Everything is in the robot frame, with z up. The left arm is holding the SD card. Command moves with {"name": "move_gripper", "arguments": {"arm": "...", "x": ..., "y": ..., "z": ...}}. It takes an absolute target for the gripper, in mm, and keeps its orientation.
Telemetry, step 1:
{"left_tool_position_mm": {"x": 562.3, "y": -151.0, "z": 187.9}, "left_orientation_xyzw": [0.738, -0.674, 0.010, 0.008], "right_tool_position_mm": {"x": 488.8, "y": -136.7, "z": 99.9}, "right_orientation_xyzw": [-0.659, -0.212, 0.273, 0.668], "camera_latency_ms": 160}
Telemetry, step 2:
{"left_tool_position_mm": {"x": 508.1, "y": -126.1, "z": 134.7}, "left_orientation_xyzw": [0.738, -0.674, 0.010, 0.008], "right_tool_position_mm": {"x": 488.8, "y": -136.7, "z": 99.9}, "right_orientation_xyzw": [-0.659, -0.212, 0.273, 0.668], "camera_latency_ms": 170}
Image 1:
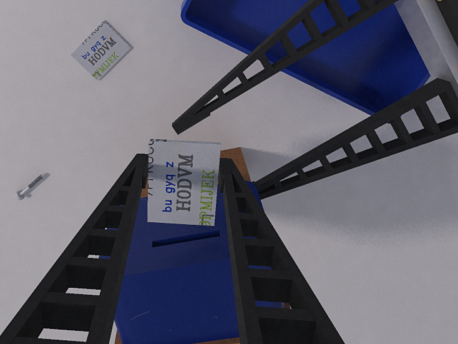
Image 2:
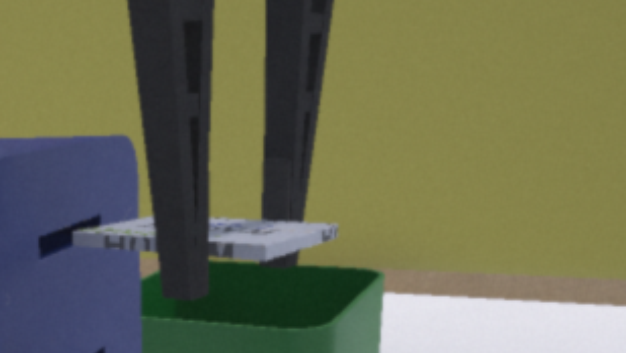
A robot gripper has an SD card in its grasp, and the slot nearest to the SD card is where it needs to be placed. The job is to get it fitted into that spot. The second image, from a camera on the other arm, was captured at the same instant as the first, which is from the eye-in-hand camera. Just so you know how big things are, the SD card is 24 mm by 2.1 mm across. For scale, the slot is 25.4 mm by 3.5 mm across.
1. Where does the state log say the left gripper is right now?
{"x": 508.1, "y": -126.1, "z": 134.7}
